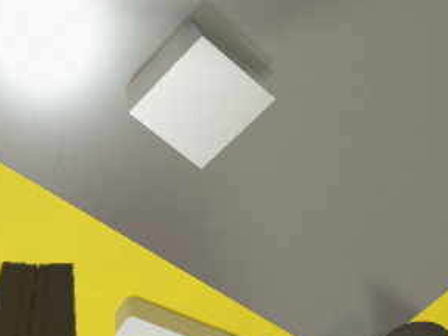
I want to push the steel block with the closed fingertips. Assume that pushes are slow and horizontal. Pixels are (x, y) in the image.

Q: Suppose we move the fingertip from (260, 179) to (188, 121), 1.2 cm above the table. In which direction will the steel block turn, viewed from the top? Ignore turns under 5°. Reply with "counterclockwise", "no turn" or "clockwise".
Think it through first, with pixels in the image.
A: In the image, it goes mostly left.
The center of mass is at (196, 93).
The push's line passes below the center of mass.
Pushing left, below the center of mass, turns it clockwise.
Answer: clockwise
